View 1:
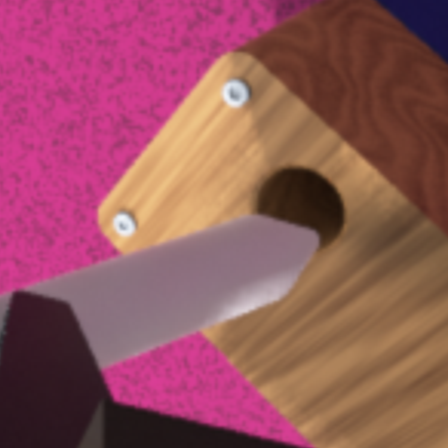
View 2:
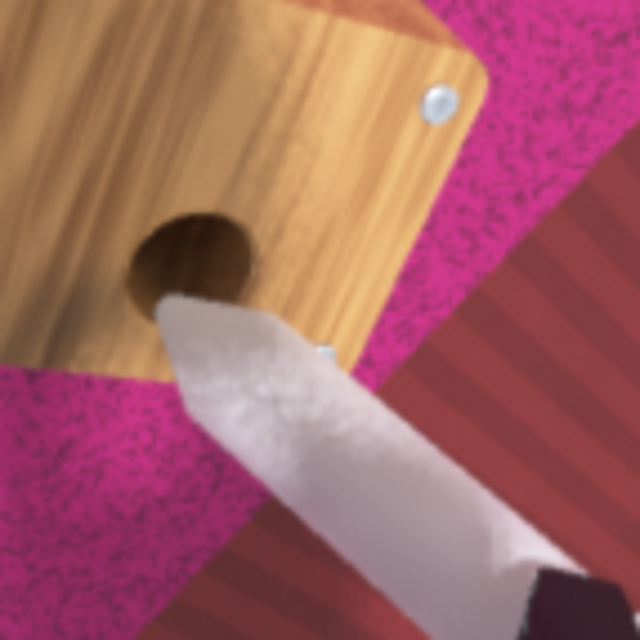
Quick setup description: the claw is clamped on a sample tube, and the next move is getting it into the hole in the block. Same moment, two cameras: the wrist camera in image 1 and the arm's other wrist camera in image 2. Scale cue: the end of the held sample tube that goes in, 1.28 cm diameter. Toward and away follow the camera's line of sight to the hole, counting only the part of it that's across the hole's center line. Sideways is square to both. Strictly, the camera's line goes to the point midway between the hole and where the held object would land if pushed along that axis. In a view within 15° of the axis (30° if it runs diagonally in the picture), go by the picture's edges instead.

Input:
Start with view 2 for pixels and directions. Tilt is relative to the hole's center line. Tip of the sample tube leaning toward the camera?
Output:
Yes

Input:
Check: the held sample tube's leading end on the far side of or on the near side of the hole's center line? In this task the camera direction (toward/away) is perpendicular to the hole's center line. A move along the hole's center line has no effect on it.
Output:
near side

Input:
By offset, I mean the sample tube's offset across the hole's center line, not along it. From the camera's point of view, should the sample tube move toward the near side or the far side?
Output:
Toward the far side.
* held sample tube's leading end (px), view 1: (310, 239)
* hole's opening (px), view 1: (297, 212)
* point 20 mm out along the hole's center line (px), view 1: (236, 263)
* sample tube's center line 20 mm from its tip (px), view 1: (217, 273)
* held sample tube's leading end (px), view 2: (168, 309)
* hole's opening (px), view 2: (192, 275)
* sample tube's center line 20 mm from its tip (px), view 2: (292, 417)
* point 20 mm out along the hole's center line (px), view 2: (267, 391)
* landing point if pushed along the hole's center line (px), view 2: (150, 280)
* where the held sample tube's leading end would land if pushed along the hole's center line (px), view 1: (324, 227)
